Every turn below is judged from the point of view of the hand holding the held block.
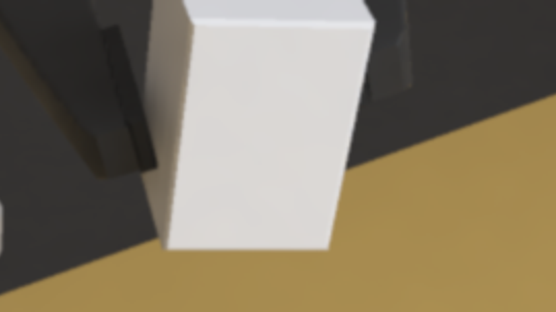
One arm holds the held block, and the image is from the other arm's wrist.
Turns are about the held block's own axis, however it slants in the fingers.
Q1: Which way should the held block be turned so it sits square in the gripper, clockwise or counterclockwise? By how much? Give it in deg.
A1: Clockwise, 19°
